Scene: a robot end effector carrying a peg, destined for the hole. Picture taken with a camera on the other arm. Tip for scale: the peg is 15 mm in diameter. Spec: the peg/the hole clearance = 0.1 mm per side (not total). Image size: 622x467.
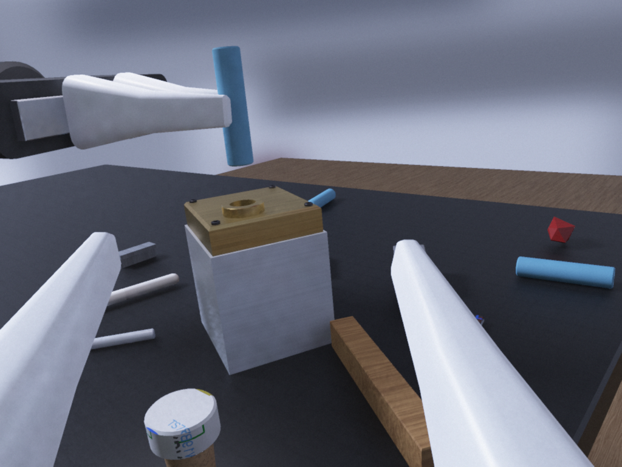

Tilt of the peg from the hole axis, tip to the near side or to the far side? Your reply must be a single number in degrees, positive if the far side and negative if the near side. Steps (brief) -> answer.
If it were straight, the peg would be seen about 81° from end-on
It's seen about 82° from end-on
Its top leans 82 - 81 = 1° to the far side, so its tip points to the near side
Answer: -1
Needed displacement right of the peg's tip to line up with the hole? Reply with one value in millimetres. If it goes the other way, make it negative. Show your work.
Tip at [240, 164], hole at [242, 202]
Gap along the axis ≈ 21.4 mm
Pushed straight in, it lands at [245, 200]
Its miss has a component of 3.4 px right
Scale that way ≈ 1.73 px/mm
Offset = 3.4 / 1.73 = 2.0 mm
Answer: -2.0
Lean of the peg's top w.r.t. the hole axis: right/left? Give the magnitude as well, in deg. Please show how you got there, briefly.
Tip at [240, 164]
50 mm back along its center line: [229, 72]
If it were straight, that would be at [228, 72]
The difference has a component of 0.5 px right
At about 1.86 px/mm, that's 0.5 / 1.86 = 0.3 mm
Its top leans asin(0.3 / 50) = 0° that way
Answer: 0 degrees
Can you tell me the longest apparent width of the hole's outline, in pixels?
26 px
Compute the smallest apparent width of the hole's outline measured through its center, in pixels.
6 px
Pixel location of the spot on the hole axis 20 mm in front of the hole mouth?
[237, 168]
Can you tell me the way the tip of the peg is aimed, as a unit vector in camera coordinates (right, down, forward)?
[0.09, 0.95, 0.30]
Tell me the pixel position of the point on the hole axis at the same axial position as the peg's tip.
[237, 166]
